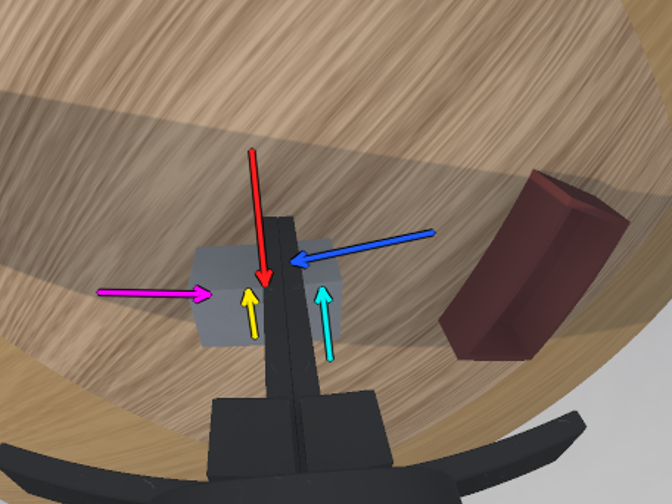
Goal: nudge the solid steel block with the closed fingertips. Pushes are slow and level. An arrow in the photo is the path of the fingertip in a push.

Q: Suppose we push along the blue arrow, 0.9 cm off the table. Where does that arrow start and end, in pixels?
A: From (432, 232) to (293, 261)

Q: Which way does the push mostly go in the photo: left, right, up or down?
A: left

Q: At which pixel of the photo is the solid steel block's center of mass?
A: (266, 294)

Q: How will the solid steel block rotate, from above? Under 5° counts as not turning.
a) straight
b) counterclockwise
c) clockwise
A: b
